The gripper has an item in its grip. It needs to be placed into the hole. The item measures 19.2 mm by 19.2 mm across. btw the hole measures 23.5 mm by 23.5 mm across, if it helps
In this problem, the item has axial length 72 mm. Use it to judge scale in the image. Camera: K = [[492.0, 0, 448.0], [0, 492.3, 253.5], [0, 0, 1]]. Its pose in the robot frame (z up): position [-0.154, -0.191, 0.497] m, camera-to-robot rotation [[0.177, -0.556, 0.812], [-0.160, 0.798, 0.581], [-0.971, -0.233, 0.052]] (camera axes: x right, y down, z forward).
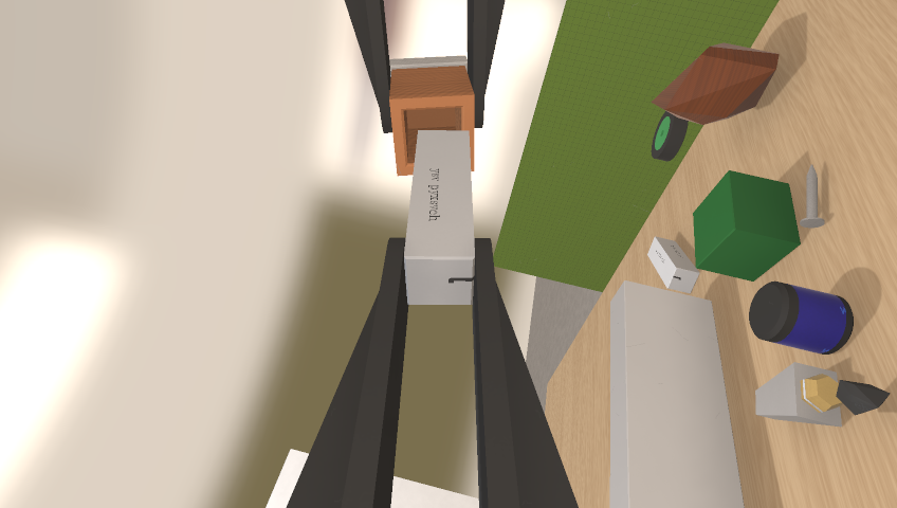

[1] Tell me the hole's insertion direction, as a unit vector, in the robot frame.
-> [0.97, 0.00, 0.25]

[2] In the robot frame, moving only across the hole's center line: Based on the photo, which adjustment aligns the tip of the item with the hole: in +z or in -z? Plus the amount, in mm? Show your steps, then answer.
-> Move right ≈ -3.1 mm, along [0.24, -0.26, -0.94]
Move away from the camera ≈ 0.3 mm, along [0.06, 0.97, -0.25]
z: -3.1 × -0.94 + 0.3 × -0.25 = 2.8 mm
=> 2.8 mm +z

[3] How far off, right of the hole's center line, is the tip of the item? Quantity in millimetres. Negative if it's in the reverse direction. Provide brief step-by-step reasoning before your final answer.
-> Tip at (443, 152), hole at (434, 137)
Gap along the axis ≈ 15.9 mm
Pushed straight in, it lands at (441, 135)
Its miss has a component of 7.6 px right
Scale that way ≈ 2.4 px/mm
Offset = 7.6 / 2.4 = 3.2 mm
=> 3.2

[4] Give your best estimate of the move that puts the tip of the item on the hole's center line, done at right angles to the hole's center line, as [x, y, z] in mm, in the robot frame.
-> [-0.7, 1.1, 2.9]

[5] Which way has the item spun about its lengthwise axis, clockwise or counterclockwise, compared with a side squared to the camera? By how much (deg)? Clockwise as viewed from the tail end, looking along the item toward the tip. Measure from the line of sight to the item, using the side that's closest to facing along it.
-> 2° counterclockwise

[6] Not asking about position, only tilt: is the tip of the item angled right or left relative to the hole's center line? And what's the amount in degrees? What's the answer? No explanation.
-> 5° right

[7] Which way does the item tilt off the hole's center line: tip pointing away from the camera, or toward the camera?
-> Toward

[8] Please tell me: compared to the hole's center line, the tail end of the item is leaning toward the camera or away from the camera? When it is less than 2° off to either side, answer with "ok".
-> Away
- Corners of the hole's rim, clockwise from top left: (403, 111), (461, 108), (462, 161), (408, 164)
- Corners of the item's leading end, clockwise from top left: (419, 130), (467, 131), (466, 172), (421, 171)
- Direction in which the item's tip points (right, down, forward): [0.01, -0.67, 0.74]
